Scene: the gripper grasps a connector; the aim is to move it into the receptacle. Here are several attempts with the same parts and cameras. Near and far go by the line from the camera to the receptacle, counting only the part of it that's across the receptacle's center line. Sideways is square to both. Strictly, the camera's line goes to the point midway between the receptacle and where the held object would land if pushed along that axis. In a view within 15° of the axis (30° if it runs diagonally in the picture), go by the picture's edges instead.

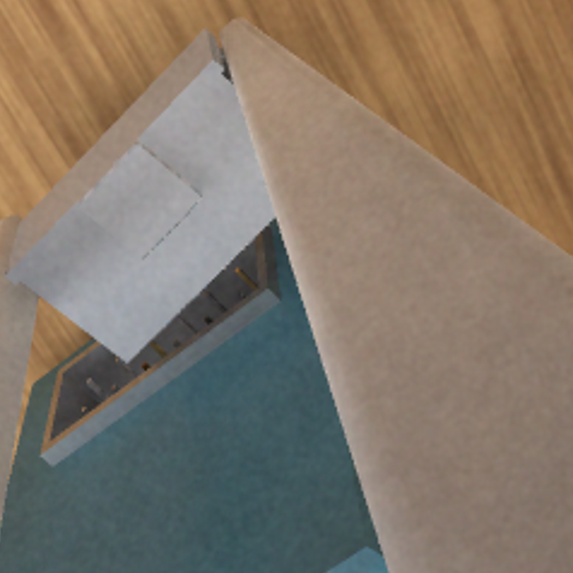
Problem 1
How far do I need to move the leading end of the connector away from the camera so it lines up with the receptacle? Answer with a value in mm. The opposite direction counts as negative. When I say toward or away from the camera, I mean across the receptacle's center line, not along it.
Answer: +7
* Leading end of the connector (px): x=221, y=241

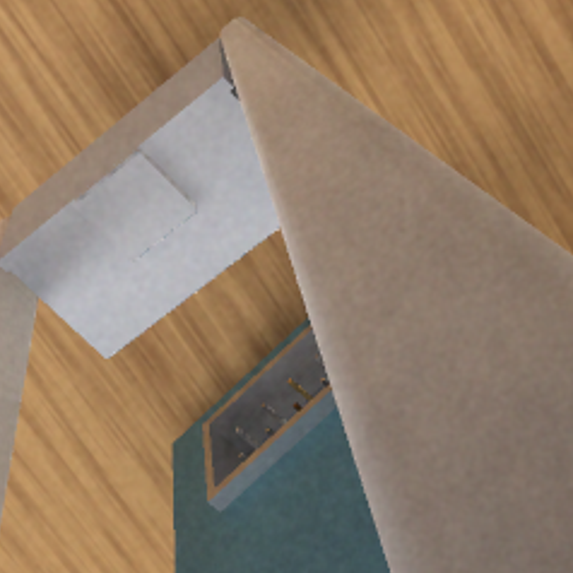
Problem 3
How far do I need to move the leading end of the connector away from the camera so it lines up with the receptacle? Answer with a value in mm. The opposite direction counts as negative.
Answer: +9
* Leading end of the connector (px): x=212, y=250

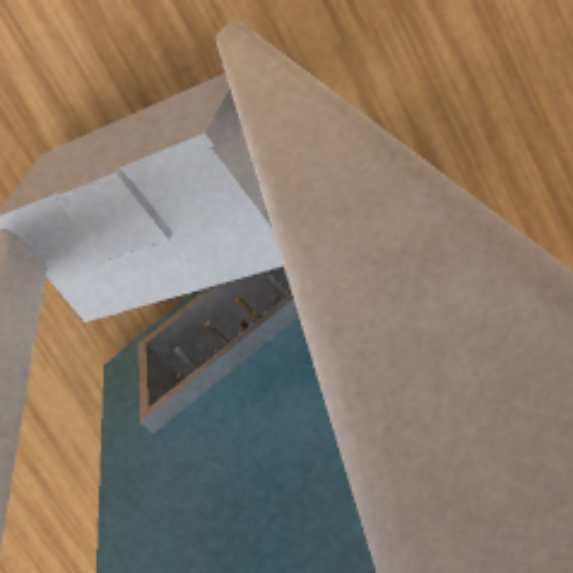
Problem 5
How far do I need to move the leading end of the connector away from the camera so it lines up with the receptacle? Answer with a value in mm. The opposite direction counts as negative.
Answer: -2
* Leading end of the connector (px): x=201, y=258

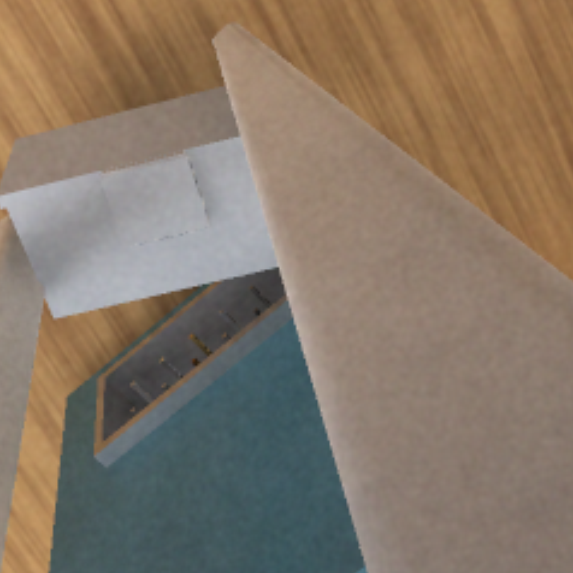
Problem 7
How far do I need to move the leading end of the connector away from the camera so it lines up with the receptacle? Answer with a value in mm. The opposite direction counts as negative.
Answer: +2
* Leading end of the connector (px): x=189, y=256

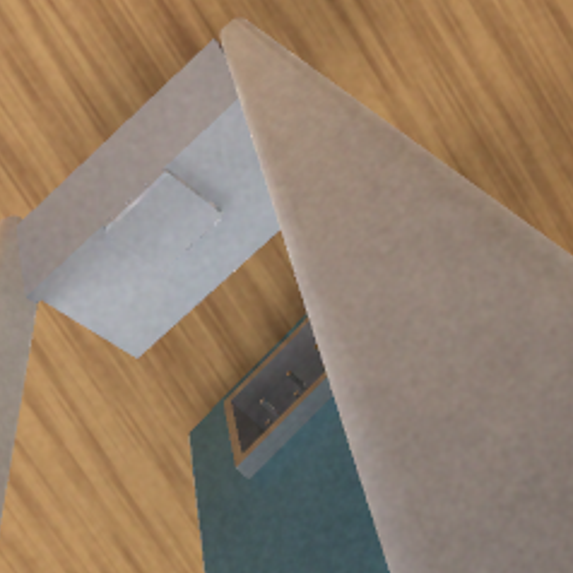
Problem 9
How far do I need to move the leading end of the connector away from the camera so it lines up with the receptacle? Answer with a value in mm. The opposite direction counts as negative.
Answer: 0
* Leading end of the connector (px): x=222, y=238

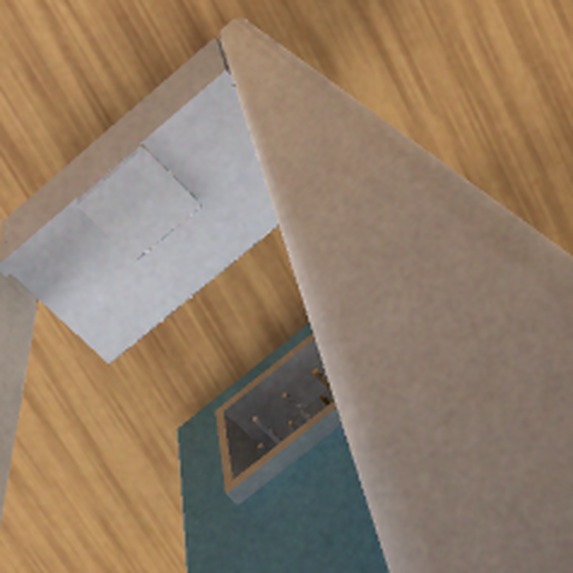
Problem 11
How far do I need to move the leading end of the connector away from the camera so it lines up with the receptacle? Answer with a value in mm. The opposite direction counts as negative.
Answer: 0
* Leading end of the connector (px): x=212, y=250

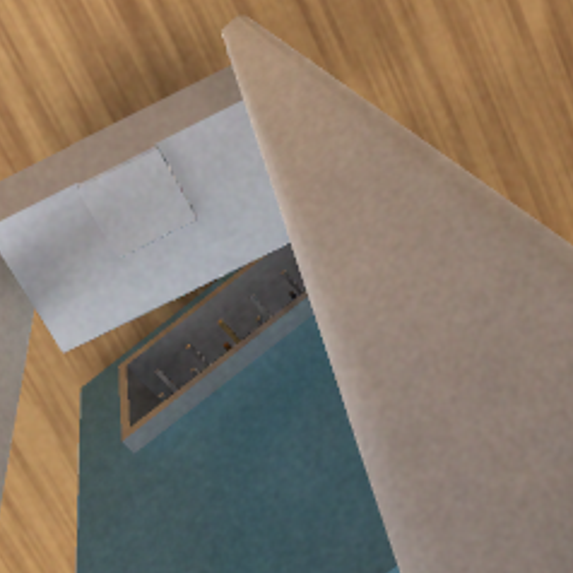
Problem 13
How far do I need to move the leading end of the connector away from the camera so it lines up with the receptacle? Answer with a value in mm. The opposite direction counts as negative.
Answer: 0
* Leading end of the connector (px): x=188, y=265

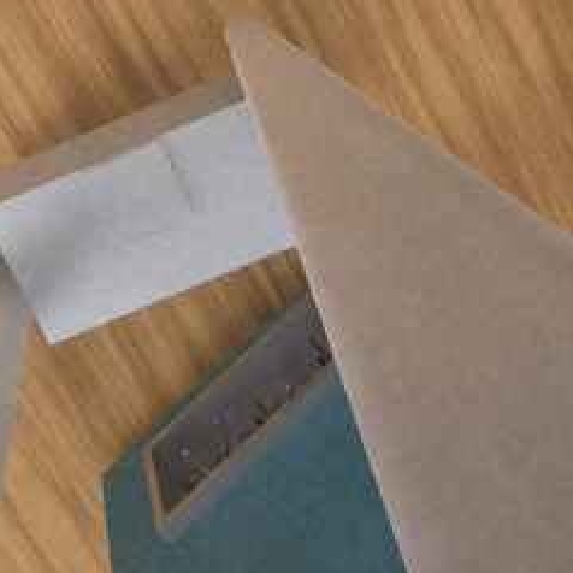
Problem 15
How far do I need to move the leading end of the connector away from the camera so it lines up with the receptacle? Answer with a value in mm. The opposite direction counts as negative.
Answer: -5
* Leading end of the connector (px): x=181, y=267
